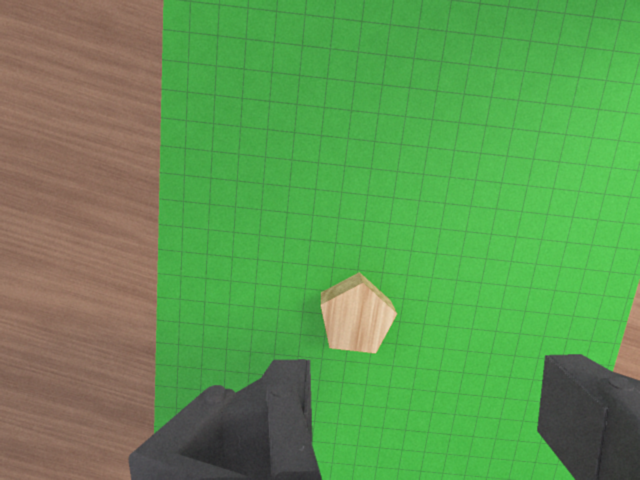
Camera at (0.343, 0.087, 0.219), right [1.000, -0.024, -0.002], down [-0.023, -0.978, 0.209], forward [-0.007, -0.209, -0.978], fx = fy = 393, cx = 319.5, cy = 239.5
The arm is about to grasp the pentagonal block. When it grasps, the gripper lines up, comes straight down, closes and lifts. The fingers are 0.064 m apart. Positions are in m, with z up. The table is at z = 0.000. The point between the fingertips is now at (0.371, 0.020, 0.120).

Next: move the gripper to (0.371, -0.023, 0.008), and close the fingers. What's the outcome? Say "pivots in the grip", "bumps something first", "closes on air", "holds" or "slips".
holds

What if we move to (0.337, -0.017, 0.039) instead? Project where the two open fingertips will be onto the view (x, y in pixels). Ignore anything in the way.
(249, 369) and (376, 366)

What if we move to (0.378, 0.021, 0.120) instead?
(337, 395) and (567, 391)
